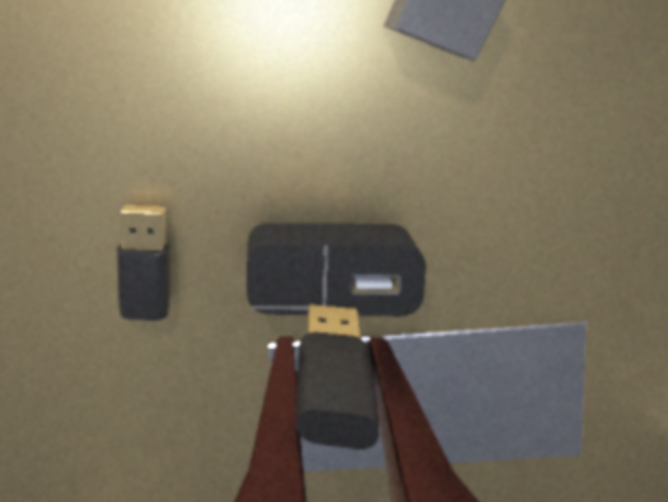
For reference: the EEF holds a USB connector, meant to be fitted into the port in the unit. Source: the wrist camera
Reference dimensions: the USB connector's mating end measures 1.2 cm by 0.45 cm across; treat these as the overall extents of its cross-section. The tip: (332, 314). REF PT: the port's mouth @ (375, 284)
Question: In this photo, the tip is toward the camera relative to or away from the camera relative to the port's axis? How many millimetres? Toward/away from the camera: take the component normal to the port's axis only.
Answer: toward, 4.3 mm

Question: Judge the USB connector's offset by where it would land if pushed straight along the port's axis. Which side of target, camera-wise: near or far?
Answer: Near.

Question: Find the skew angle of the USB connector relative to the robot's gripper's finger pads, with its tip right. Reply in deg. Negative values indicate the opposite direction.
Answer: 8

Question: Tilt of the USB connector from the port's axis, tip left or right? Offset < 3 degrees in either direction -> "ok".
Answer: right

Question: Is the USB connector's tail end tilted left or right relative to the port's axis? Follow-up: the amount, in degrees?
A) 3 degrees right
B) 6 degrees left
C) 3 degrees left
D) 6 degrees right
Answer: B

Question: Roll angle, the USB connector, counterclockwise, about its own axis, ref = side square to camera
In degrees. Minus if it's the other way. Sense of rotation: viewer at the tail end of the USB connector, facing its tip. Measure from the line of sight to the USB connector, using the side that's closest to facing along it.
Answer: -5

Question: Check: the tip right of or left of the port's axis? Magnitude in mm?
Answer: left, 13.0 mm

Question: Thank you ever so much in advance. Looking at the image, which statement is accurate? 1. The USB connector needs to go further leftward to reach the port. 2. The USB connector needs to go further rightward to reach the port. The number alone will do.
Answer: 2

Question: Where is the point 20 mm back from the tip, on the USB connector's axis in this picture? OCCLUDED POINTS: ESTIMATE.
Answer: (334, 373)

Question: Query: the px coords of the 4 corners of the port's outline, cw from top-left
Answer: (352, 276), (398, 276), (397, 293), (351, 292)

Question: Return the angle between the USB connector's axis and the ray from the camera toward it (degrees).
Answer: 35 degrees

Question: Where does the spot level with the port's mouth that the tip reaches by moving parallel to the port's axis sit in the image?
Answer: (325, 283)

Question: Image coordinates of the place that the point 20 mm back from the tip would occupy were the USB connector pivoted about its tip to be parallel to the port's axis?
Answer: (346, 374)
